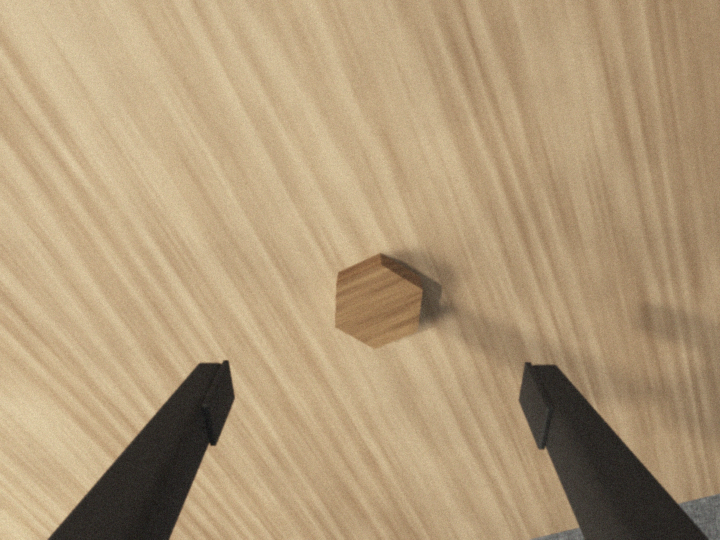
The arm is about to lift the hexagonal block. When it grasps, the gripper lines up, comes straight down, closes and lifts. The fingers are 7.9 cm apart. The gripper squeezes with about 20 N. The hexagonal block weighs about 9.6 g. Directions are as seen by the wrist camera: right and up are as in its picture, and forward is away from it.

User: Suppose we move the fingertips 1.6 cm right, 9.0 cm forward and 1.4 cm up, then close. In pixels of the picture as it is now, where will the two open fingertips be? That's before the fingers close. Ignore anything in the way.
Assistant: (319, 305) and (489, 305)

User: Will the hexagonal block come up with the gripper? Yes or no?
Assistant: Yes

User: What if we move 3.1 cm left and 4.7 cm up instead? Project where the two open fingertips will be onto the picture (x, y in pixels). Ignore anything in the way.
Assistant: (122, 210) and (408, 208)

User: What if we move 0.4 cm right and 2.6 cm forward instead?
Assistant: (266, 360) and (506, 362)

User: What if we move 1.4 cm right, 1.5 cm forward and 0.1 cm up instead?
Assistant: (290, 364) and (549, 366)

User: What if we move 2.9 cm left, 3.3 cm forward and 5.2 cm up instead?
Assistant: (173, 206) and (402, 205)

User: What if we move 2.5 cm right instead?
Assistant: (324, 379) and (615, 381)

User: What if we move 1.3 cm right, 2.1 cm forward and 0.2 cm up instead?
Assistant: (289, 359) and (537, 360)
